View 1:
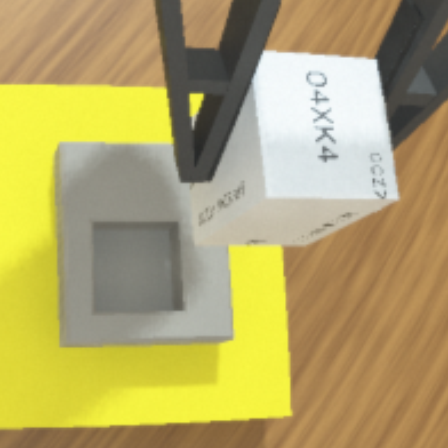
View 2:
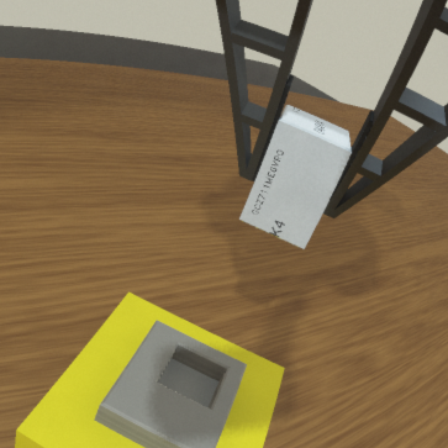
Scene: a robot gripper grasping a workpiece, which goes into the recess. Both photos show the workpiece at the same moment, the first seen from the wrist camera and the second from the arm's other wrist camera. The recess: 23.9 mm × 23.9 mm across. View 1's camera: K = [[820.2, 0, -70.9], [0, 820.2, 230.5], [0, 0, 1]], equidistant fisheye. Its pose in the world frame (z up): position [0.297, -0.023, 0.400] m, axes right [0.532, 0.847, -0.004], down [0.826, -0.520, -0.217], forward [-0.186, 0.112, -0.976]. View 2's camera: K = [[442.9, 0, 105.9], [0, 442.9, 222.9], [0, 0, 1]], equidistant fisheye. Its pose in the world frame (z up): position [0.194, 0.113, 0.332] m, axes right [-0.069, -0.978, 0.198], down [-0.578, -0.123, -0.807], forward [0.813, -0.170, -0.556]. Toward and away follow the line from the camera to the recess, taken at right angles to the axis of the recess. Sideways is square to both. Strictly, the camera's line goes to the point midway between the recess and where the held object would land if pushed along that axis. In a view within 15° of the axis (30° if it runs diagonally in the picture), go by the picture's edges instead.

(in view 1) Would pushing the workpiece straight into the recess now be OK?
Yes. It's lined up and straight, so slide it straight in.

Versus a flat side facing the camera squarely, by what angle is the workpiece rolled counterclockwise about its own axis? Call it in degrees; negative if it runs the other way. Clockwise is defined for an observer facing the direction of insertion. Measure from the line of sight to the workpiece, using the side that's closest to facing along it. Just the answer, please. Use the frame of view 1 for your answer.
-34
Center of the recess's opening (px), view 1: [139, 265]
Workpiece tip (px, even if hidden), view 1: [245, 186]
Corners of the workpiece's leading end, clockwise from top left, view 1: [186, 130], [289, 134], [301, 242], [195, 243]
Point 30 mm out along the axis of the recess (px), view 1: [171, 242]
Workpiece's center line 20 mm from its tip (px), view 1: [292, 150]
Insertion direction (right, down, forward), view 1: [0.00, 0.22, 0.98]
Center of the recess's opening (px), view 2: [194, 374]
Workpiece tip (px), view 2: [276, 220]
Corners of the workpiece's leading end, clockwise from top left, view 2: [252, 195], [307, 220], [301, 248], [240, 220]
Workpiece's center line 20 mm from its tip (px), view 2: [301, 163]
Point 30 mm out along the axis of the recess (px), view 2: [221, 326]
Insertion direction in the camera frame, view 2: [-0.20, 0.81, 0.56]
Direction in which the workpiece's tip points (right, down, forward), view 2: [-0.19, 0.81, 0.56]
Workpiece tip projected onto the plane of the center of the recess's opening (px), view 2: [195, 374]
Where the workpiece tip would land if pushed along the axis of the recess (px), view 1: [137, 266]
